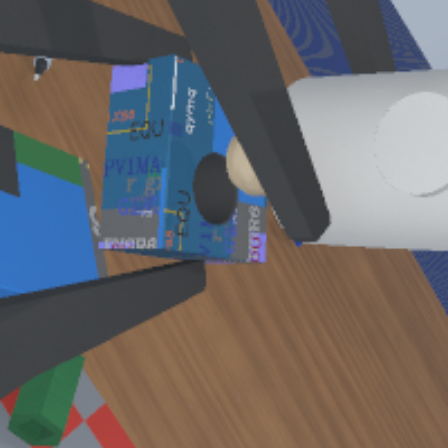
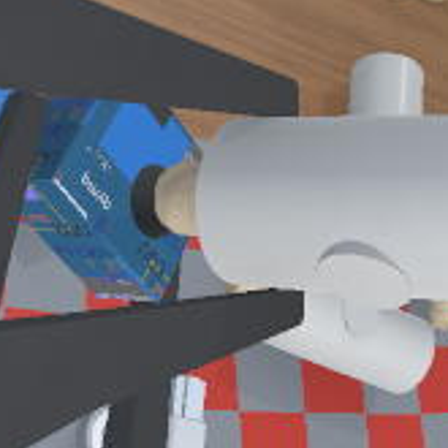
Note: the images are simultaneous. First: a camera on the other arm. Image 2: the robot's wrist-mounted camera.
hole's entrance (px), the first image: [216, 189]
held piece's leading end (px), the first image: [244, 160]
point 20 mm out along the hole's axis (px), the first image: [294, 183]
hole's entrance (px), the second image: [155, 201]
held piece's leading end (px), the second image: [171, 197]
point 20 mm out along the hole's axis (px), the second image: [231, 200]
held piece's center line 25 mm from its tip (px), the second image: [280, 202]
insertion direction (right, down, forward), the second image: [-0.89, 0.08, 0.45]
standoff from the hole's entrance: 9.4 mm
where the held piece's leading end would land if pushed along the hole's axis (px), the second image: [136, 198]
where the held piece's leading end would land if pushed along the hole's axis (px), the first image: [208, 163]

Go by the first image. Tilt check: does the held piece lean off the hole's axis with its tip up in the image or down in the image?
up

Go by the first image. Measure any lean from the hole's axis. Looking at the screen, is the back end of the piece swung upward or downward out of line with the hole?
downward

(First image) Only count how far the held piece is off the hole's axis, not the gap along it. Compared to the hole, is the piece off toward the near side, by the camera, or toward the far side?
Toward the near side, 2.1 mm.
